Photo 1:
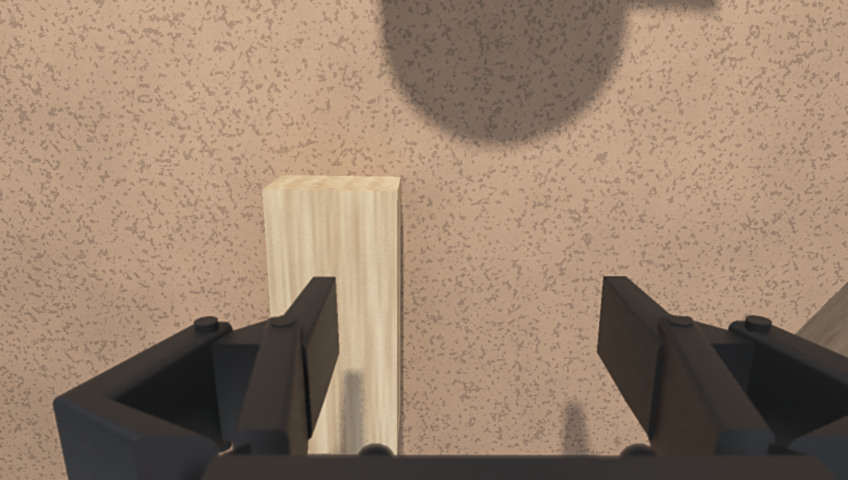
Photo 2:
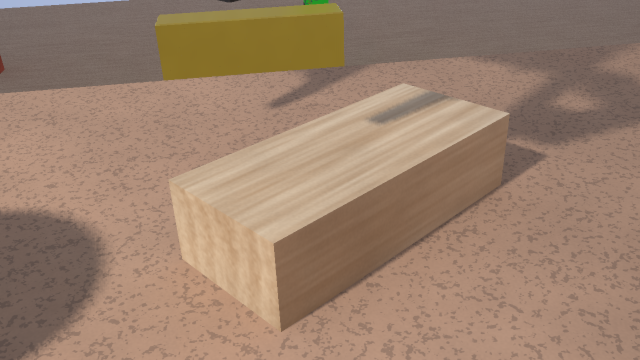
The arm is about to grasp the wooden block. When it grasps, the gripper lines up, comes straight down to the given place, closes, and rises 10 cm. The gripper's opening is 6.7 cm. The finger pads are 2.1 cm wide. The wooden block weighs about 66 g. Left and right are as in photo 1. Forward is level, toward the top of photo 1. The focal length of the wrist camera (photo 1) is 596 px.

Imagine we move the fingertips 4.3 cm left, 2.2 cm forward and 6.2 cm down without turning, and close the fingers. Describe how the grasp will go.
It's held firmly, and lifts cleanly.
